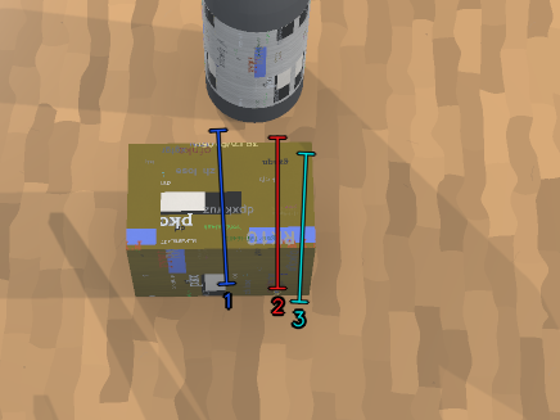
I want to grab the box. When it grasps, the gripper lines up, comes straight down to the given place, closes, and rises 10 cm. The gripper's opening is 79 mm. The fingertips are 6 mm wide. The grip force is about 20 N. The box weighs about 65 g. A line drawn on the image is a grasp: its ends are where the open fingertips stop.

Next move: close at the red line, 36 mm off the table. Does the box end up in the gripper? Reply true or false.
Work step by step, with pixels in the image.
Open fingertips: [277, 288] and [277, 137]
Way in: clear.
The fingers overlap it by 21 mm from their tips.
Width at the pads: 53 mm
Once gripped, the pads press on it head-on.
Weight: about 65 g
Center of mass: [221, 221], 27 mm horizontally from the middle of where it's gripped
The pads can hold that.
Answer: true
